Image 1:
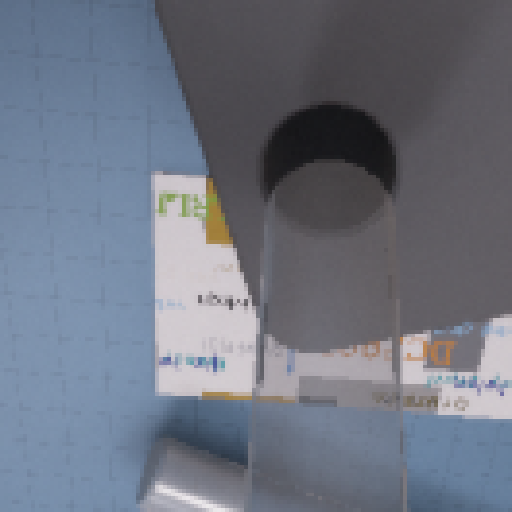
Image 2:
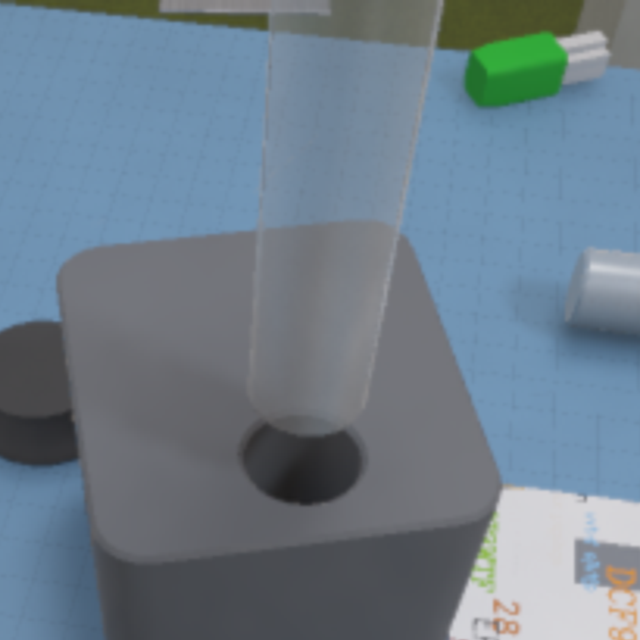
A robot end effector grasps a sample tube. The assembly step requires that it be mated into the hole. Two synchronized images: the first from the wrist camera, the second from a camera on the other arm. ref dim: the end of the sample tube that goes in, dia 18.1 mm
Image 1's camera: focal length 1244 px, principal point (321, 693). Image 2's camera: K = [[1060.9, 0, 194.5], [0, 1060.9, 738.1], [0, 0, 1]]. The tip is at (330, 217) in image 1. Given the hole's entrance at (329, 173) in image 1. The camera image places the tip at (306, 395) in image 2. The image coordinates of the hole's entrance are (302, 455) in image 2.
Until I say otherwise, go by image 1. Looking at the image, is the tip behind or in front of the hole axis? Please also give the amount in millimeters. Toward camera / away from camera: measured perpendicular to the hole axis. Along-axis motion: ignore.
in front, 0.6 mm

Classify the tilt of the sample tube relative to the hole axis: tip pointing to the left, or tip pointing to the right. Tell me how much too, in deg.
right, 0.6 deg
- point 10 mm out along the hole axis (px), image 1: (329, 210)
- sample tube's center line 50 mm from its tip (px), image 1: (327, 457)
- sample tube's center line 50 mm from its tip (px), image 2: (349, 60)
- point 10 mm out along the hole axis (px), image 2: (308, 409)
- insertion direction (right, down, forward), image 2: [0.00, 0.47, 0.88]
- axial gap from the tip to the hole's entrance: 12.8 mm
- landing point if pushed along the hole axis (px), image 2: (299, 455)
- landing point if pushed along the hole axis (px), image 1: (329, 169)
